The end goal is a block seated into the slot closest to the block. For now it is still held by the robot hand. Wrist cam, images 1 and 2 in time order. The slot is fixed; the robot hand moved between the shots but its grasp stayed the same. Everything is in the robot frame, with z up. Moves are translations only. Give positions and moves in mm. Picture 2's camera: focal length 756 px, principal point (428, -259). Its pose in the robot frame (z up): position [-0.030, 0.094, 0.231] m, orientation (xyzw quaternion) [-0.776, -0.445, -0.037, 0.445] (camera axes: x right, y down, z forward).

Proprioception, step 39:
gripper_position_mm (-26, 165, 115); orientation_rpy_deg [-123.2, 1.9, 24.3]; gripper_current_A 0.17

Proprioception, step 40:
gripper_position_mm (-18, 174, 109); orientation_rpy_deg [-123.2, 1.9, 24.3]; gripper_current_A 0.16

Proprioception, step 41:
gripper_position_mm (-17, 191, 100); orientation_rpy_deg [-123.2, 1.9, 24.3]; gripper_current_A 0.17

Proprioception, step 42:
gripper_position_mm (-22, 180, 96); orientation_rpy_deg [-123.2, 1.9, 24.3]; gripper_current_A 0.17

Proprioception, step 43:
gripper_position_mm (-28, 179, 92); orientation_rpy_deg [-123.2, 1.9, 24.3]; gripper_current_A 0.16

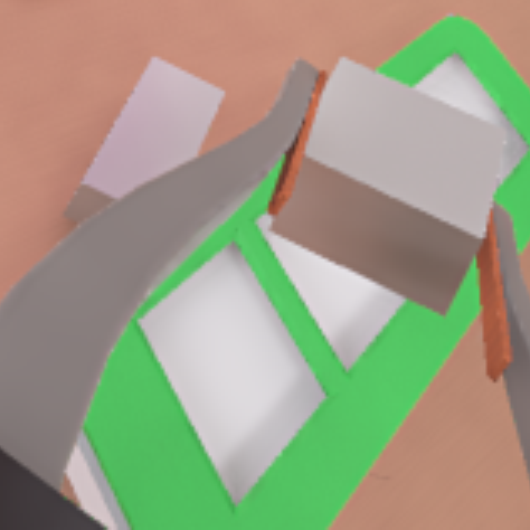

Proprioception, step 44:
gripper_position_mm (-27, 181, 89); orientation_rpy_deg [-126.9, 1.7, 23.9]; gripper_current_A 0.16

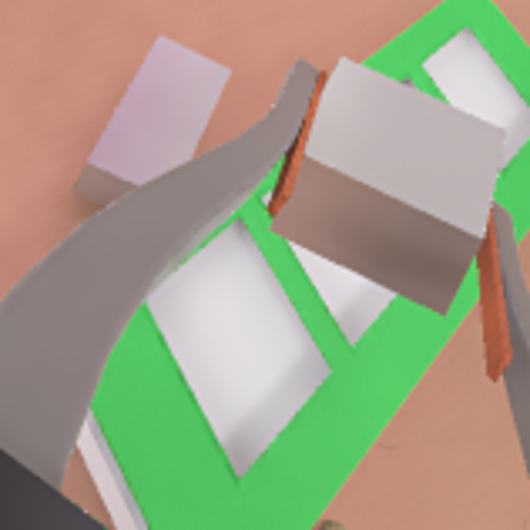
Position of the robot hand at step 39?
(-26, 165, 115)
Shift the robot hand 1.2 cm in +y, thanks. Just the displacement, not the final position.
(0, 12, 0)
